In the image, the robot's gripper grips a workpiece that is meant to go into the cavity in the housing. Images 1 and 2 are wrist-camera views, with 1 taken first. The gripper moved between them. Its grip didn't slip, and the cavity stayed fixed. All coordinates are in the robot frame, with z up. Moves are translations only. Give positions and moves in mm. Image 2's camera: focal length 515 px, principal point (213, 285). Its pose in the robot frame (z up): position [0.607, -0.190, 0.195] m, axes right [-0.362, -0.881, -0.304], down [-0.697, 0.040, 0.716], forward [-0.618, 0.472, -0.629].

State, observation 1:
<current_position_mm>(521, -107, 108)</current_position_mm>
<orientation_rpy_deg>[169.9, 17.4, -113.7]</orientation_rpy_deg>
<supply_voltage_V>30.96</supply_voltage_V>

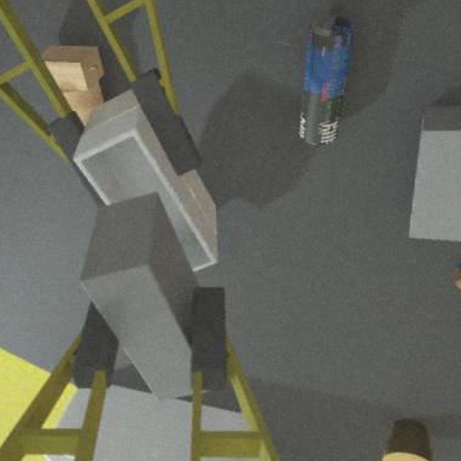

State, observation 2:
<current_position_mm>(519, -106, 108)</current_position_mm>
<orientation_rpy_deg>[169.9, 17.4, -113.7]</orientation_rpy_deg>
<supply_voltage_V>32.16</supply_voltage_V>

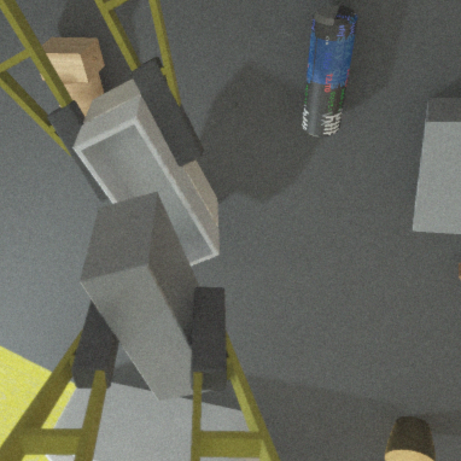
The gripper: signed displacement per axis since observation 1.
(-2, 1, 0)
